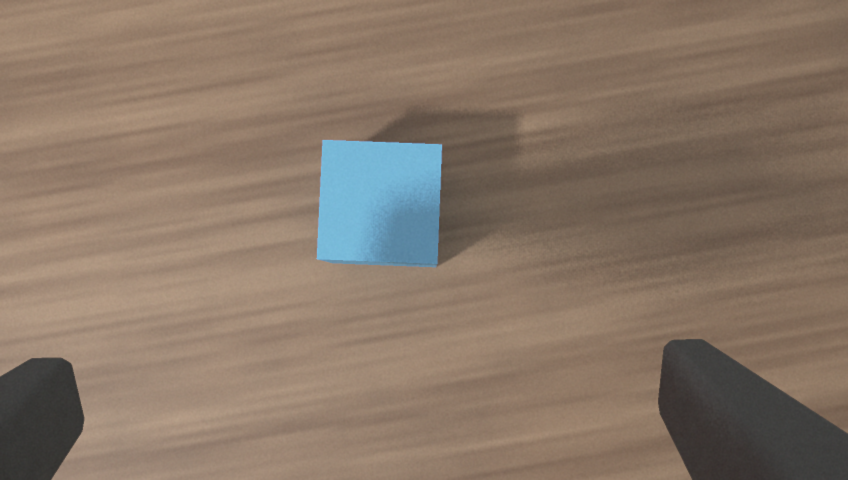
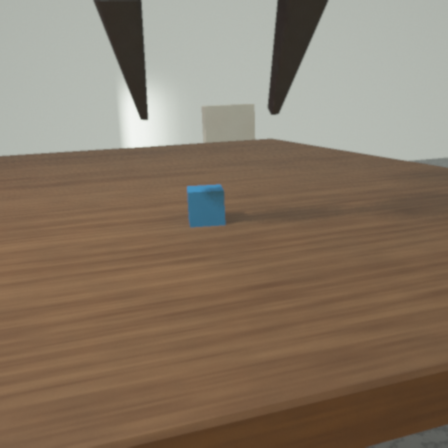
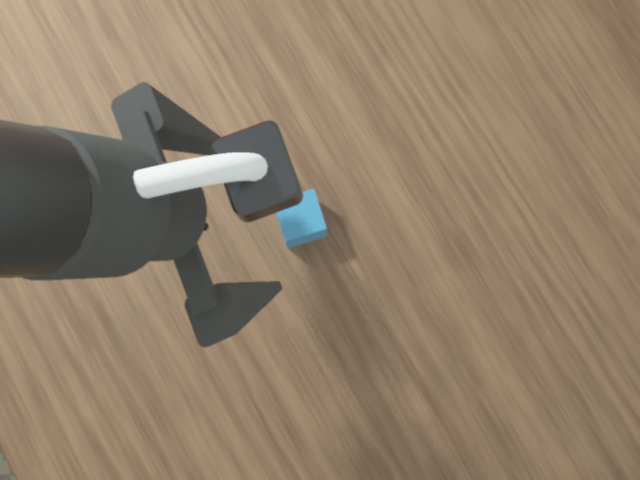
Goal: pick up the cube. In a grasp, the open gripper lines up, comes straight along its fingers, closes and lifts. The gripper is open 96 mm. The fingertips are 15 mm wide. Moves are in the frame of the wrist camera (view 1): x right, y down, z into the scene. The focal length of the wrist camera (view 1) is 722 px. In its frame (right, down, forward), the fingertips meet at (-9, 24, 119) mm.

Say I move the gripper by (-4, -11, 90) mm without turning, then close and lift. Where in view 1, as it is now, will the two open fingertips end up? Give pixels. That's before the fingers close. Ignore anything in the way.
(213, 289) and (544, 280)

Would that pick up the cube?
No

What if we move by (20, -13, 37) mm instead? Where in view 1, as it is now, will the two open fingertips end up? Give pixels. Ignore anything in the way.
(253, 295) and (698, 282)

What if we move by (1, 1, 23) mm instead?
(138, 372) and (626, 358)

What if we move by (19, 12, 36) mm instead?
(249, 411) and (695, 398)

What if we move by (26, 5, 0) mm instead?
(236, 420) and (819, 403)
